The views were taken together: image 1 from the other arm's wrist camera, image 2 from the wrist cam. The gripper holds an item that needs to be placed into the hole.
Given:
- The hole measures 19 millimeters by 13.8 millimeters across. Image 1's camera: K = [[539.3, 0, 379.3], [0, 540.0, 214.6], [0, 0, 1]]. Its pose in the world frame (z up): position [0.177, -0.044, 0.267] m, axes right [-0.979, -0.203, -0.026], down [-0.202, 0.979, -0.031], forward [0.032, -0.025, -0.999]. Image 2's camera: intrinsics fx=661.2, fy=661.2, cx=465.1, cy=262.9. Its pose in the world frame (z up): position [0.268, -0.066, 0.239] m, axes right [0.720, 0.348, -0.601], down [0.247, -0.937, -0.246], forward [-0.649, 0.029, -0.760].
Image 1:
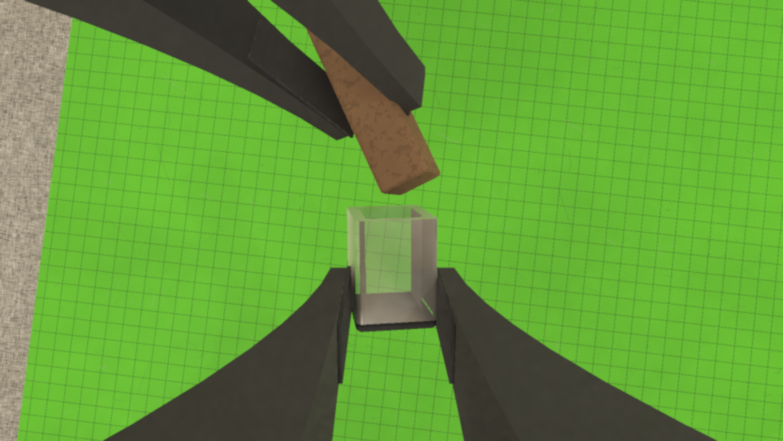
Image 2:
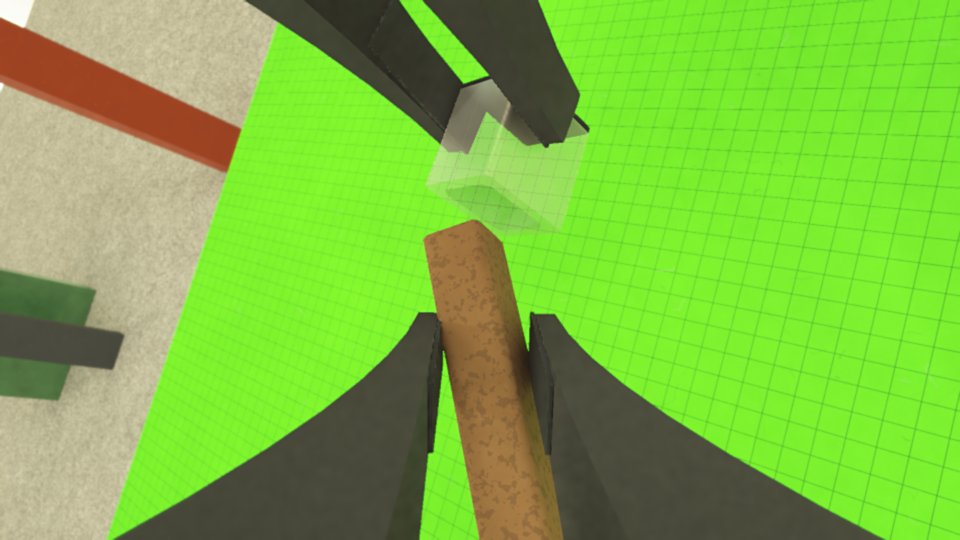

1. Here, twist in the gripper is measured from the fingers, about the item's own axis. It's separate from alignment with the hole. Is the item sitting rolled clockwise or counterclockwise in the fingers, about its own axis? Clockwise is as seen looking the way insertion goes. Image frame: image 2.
Counterclockwise
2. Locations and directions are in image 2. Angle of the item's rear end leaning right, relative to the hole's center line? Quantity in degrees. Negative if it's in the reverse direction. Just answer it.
28.1
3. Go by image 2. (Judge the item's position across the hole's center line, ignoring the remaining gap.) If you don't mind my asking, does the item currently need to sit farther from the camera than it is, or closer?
closer
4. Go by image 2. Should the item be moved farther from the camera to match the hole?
No
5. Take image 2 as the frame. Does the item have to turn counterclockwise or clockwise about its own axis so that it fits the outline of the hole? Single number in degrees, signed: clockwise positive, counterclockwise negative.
-22.9
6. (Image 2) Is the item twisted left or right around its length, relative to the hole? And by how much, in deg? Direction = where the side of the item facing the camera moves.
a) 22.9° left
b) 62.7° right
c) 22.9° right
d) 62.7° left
c
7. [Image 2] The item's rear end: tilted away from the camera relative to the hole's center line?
No
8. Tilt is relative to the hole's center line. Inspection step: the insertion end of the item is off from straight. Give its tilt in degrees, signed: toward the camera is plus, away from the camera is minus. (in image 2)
-5.5°
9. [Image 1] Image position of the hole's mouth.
(389, 212)
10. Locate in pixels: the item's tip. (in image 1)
(412, 184)
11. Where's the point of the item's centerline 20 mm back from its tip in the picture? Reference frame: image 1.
(379, 113)
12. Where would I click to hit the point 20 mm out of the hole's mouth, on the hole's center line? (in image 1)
(388, 131)
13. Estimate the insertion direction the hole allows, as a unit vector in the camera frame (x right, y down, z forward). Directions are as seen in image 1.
[0.01, 0.99, 0.15]
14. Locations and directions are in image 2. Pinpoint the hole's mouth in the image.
(493, 209)
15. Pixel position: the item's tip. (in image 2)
(463, 239)
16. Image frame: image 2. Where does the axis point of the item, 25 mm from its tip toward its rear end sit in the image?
(487, 351)
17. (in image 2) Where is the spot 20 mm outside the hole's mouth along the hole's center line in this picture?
(465, 296)
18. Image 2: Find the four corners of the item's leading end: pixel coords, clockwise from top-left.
(422, 236), (475, 218), (501, 242), (453, 258)
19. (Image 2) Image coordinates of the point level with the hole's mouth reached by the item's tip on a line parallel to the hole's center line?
(473, 211)
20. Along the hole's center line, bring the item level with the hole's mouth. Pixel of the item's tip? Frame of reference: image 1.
(412, 211)
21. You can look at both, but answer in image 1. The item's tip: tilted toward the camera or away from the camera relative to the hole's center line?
Toward
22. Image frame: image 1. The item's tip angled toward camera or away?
toward
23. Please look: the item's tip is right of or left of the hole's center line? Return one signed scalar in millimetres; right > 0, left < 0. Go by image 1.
6.0
